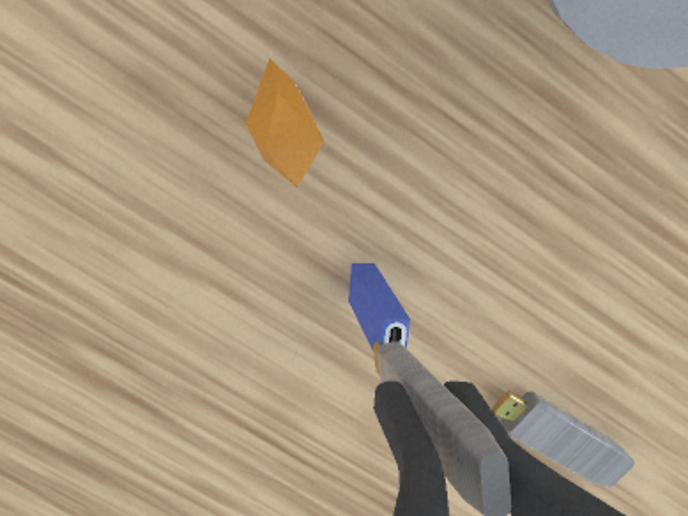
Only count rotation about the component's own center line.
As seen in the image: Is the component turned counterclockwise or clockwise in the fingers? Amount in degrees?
9° counterclockwise
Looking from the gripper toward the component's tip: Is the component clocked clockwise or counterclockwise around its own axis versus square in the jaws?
Counterclockwise
